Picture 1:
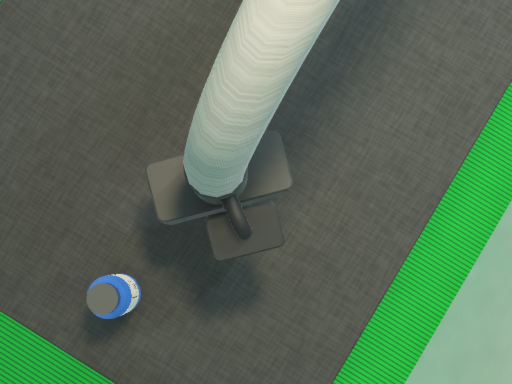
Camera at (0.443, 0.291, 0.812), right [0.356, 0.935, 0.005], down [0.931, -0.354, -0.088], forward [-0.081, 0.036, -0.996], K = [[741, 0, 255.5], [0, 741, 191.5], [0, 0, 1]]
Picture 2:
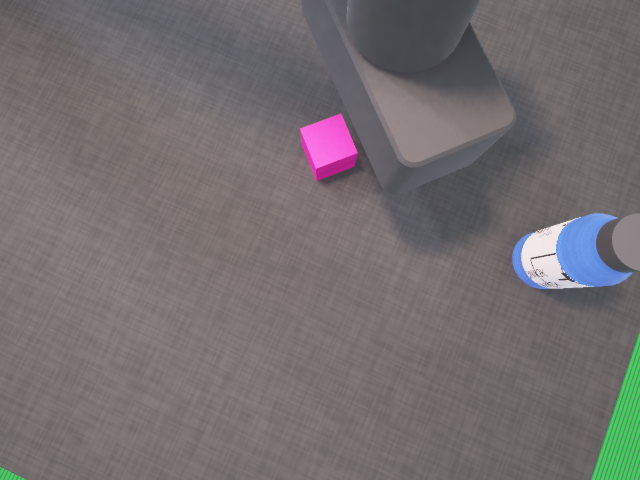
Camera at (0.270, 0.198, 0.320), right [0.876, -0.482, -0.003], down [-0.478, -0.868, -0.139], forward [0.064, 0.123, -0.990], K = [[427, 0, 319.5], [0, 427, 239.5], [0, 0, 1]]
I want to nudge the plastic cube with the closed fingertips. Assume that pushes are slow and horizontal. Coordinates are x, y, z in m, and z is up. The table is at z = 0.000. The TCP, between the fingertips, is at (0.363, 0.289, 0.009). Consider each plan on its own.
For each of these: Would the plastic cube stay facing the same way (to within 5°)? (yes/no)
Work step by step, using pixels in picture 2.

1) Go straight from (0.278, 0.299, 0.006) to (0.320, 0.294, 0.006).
Center of mass: (328, 148)
Path: (265, 176) to (317, 156)
The line of the push goes through the center of mass.
That leaves almost no lever to turn it.
Answer: yes

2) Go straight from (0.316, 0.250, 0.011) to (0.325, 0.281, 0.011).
Center of mass: (328, 148)
Path: (341, 206) to (331, 165)
The line of the push goes through the center of mass.
That leaves almost no lever to turn it.
Answer: yes

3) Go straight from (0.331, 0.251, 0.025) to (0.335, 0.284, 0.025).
Center of mass: (328, 148)
Path: (359, 191) to (342, 149)
Looking along the push, its line passes 0.008 m right of the center of mass.
Pushing on the right turns it counterclockwise.
Answer: no

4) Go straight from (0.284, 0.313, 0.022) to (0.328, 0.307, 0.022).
Center of mass: (328, 148)
Path: (261, 149) to (318, 128)
Looking along the push, its line passes 0.015 m left of the center of mass.
Pushing on the left turns it clockwise.
Answer: no

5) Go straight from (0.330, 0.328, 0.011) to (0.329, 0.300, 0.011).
Center of mass: (328, 148)
Path: (307, 110) to (323, 142)
The line of the push goes through the center of mass.
That leaves almost no lever to turn it.
Answer: yes

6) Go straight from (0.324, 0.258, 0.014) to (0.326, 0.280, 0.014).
Center of mass: (328, 148)
Path: (345, 191) to (334, 164)
The line of the push goes through the center of mass.
That leaves almost no lever to turn it.
Answer: yes
